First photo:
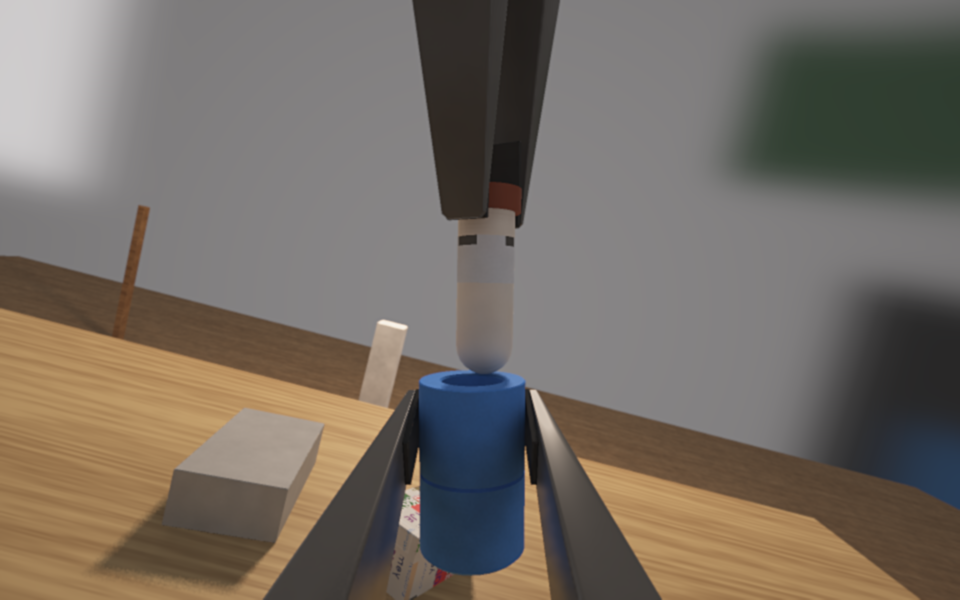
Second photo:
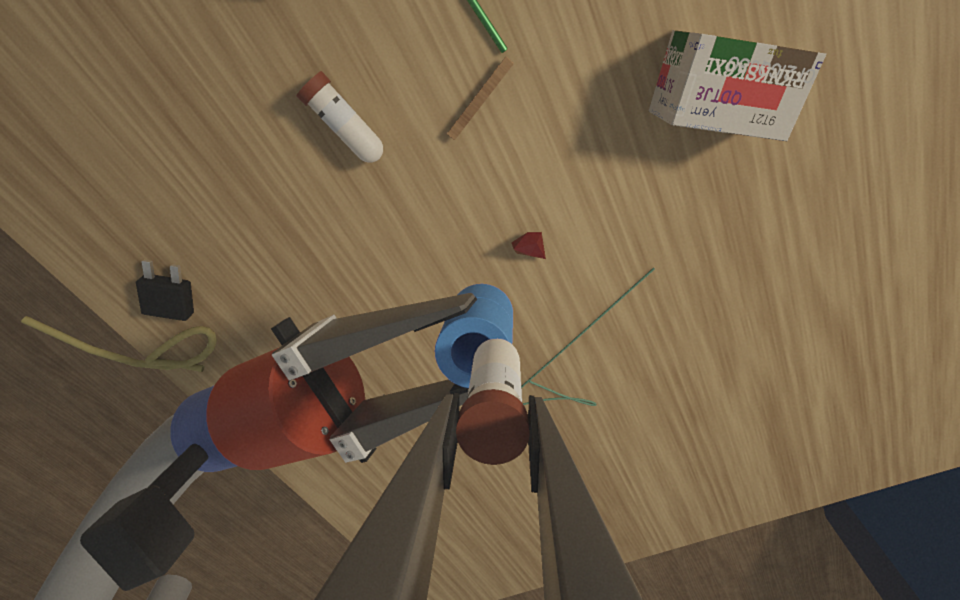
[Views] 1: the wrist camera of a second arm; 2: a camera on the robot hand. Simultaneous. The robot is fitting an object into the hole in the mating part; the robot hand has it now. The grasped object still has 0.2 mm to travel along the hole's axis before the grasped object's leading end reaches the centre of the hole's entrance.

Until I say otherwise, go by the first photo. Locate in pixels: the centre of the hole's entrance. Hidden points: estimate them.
(472, 379)
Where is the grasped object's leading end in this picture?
(483, 373)
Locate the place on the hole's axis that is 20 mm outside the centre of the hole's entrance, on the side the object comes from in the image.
(472, 321)
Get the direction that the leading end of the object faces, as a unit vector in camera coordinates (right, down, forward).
[-0.02, 1.00, 0.03]
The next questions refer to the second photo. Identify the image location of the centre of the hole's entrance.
(472, 354)
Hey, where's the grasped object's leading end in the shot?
(497, 352)
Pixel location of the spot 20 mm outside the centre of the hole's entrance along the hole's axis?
(468, 373)
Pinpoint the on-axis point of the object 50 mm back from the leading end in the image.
(494, 408)
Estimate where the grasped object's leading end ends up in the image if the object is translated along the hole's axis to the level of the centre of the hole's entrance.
(497, 352)
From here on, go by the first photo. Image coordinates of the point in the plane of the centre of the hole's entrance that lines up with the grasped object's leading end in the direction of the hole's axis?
(483, 373)
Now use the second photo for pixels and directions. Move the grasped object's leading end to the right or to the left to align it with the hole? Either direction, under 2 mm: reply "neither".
Left
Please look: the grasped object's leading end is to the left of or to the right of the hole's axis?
Right
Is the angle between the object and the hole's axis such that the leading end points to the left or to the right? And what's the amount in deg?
Left, 1 degree
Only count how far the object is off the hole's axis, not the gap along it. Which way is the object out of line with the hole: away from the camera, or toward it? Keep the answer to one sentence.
It is out of line toward the camera.
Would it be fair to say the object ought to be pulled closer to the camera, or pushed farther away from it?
pushed
